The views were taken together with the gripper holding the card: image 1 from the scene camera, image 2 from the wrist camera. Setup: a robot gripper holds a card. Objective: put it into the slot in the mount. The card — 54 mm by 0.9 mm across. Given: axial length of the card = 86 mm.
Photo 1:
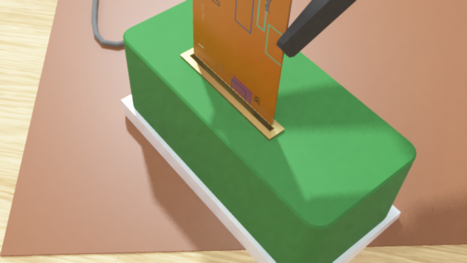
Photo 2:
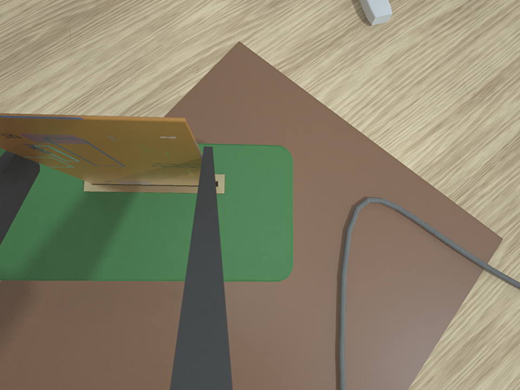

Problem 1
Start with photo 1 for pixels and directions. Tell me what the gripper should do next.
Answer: It's lined up and straight, so guide it straight in.
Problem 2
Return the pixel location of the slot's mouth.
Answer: (230, 90)
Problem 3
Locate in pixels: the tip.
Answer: (231, 87)
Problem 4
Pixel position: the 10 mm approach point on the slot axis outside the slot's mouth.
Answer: (231, 74)
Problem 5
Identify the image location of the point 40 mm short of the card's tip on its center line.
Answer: (235, 17)
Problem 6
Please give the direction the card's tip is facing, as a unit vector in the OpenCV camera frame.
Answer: [-0.04, 0.61, 0.79]
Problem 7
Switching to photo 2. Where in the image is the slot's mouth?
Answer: (155, 182)
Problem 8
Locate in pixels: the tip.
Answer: (154, 183)
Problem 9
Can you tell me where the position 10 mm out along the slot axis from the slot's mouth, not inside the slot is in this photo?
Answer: (149, 178)
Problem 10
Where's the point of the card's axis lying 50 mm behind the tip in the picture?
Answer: (114, 157)
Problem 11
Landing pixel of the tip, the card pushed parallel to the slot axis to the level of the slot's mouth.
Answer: (155, 184)
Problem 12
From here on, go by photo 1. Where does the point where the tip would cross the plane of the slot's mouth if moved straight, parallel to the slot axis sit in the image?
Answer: (231, 89)
